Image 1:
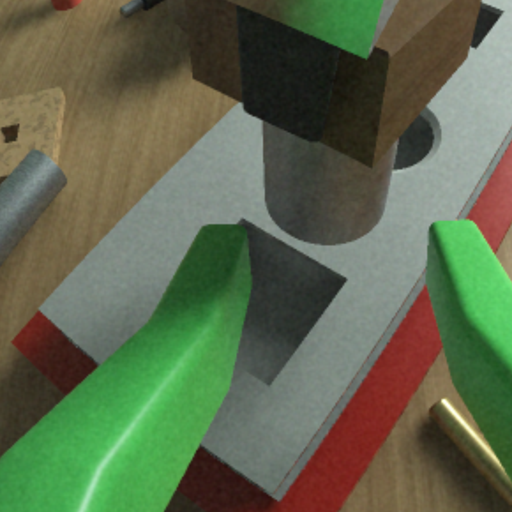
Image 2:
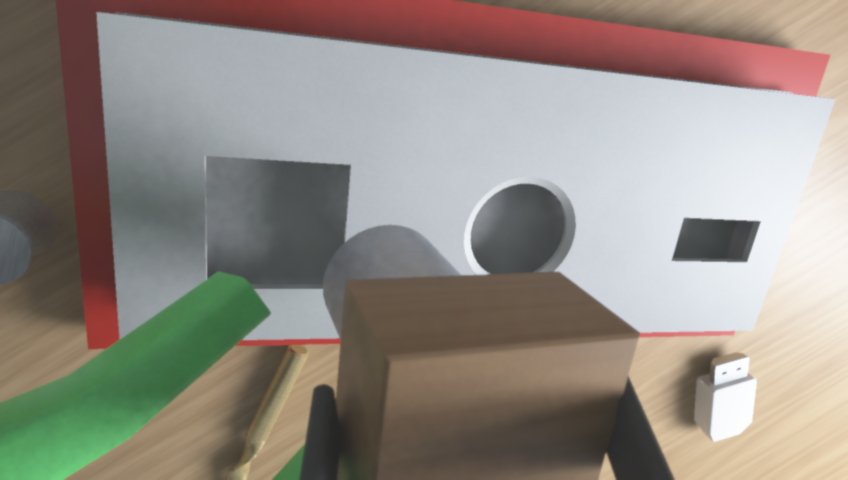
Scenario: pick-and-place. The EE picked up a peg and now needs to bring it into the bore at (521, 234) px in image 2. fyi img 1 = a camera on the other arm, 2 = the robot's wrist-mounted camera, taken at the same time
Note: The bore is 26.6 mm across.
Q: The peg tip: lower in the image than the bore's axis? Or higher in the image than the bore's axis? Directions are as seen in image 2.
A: lower

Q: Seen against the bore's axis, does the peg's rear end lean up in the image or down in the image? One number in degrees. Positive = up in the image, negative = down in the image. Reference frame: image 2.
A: -1

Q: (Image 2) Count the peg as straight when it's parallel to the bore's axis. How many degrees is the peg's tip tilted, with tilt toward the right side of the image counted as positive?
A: -6°

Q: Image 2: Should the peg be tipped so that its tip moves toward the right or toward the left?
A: Its tip should move toward the right.
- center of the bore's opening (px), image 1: (387, 130)
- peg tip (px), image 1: (325, 196)
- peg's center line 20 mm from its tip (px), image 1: (331, 128)
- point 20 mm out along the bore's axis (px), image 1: (392, 77)
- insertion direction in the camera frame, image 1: [-0.02, 0.61, 0.79]
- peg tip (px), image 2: (383, 282)
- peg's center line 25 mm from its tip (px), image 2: (423, 343)
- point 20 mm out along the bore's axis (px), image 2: (555, 265)
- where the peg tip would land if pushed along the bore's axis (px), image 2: (370, 251)
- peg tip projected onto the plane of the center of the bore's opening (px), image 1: (326, 238)

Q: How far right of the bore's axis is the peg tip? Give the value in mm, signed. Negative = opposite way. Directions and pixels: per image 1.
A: -14

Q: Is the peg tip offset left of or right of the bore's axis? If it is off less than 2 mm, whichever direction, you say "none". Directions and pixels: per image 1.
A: left

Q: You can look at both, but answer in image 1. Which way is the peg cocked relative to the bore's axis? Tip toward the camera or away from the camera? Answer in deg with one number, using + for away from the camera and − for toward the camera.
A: -5

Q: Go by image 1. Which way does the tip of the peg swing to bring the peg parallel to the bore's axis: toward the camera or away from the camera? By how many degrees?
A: 5° away

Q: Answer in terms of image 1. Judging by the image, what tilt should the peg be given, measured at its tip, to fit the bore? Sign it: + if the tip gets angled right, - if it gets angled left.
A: 3°
